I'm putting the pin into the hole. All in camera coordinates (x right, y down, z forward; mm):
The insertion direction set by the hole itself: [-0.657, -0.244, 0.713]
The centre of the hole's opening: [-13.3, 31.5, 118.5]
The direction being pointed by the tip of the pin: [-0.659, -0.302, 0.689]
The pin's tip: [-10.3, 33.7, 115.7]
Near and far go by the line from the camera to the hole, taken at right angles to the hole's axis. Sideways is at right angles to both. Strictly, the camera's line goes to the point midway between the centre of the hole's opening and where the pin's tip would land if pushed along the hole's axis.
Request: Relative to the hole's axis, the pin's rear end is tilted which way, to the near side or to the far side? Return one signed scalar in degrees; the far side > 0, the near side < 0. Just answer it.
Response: 3
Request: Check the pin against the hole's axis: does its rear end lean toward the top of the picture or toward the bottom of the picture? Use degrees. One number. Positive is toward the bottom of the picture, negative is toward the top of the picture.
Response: 2
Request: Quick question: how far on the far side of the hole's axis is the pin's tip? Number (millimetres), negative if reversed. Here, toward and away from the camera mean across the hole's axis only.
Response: 1
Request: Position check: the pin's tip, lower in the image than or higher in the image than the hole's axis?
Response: Lower
